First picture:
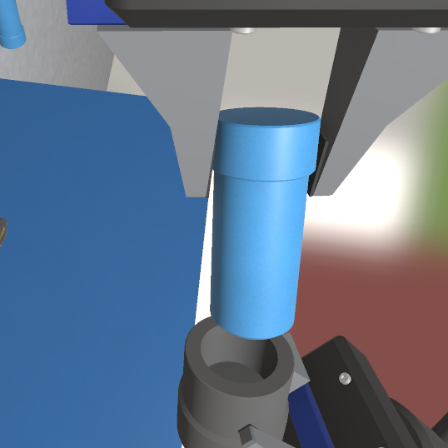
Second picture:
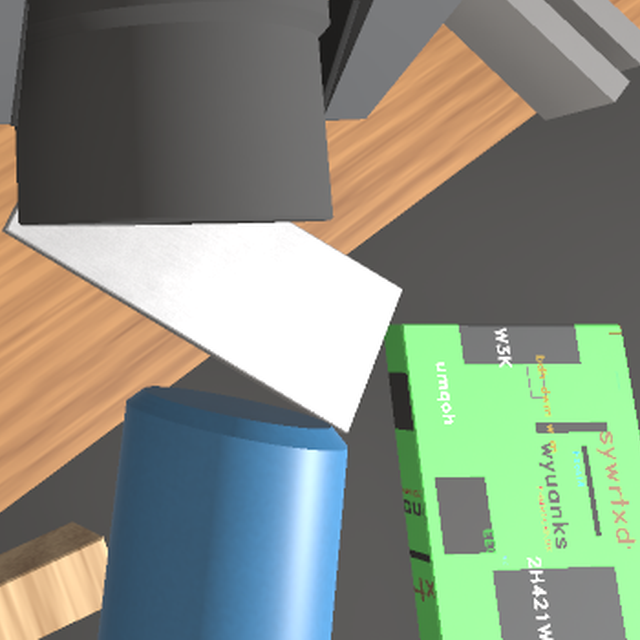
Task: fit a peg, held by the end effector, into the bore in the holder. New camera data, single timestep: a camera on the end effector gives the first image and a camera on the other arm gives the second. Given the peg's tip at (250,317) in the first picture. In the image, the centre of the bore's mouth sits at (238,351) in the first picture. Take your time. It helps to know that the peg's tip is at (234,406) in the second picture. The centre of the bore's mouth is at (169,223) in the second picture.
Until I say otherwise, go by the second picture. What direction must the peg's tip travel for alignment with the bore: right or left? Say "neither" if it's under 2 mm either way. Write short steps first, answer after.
Leading end at (234,406), bore at (169,223)
Gap along the axis ≈ 23.1 mm
Pushed straight in, it lands at (222,222)
Its miss has a component of 52.7 px right
Scale that way ≈ 7.99 px/mm
Offset = 52.7 / 7.99 = 6.6 mm
Answer: left
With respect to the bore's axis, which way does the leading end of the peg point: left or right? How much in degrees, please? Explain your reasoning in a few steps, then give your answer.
Leading end at (234,406)
20 mm back along its center line: (217,570)
If it were straight, that would be at (245,573)
The difference has a component of 28.6 px left
At about 8.53 px/mm, that's 28.6 / 8.53 = 3.4 mm
Its tail end leans asin(3.4 / 20) = 10° that way, so its leading end points right
Answer: 10° right
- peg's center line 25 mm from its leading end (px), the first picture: (255,248)
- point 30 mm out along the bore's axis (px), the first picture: (247,287)
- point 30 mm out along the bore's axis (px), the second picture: (183,462)
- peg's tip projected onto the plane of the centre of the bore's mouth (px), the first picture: (243,366)
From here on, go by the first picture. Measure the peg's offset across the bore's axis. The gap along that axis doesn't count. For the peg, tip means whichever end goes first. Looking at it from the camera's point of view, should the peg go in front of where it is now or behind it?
behind
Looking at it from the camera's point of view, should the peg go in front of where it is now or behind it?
behind
